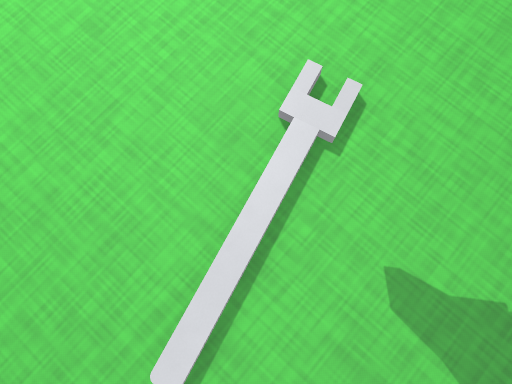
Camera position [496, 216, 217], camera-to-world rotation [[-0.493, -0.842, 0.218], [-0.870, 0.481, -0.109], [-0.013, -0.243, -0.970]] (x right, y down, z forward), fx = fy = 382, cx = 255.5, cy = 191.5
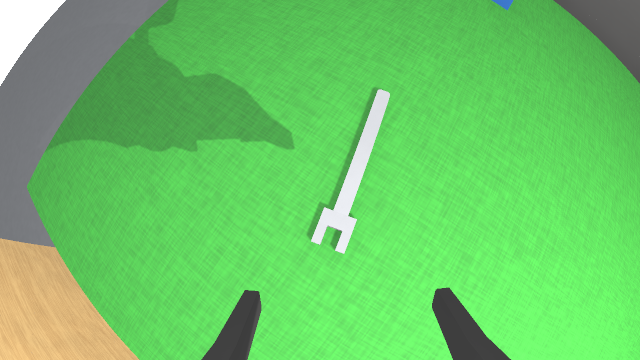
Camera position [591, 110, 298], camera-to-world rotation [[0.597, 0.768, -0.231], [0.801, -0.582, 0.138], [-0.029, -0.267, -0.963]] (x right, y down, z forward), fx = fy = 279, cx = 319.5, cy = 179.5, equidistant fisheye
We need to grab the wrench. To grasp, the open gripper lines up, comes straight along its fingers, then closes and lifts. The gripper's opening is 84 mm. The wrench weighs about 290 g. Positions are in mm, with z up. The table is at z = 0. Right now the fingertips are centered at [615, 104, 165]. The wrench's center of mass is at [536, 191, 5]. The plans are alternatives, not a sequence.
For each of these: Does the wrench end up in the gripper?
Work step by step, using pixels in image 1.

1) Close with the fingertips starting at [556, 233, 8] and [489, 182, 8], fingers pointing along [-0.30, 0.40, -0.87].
Open fingertips: [182, 206] and [322, 267]
Their height above the table: 8 mm
Way in: clear.
The fingers overlap it by 6 mm from their tips.
Width at the pads: 16 mm
Once gripped, the pads press on it about 5° from head-on.
Weight: about 290 g
Center of mass: [264, 202]
The pads can hold that.
Answer: Yes.

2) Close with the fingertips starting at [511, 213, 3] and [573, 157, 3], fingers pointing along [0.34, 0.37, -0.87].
Open fingertips: [252, 261] and [282, 124]
Their height above the table: 3 mm
Way in: a finger hits the wrench at [299, 122].
Answer: No.

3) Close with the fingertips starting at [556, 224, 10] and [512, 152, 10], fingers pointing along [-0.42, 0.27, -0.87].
Open fingertips: [196, 197] and [347, 204]
Their height above the table: 10 mm
Way in: clear.
The fingers overlap it by 3 mm from their tips.
They meet a corner or a slope.
That's too steep for friction to hold.
Answer: No.

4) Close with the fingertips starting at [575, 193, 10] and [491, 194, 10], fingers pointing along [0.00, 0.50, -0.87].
Open fingertips: [227, 144] and [302, 274]
Their height above the table: 10 mm
Way in: clear.
The fingers overlap it by 3 mm from their tips.
They meet a corner or a slope.
That's too steep for friction to hold.
Answer: No.

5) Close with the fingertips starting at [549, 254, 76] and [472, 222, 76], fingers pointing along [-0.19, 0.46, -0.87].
Open fingertips: [104, 212] and [282, 360]
Their height above the table: 76 mm
Way in: clear.
Between the pads: nothing. They close 73 mm short of it.
Answer: No.
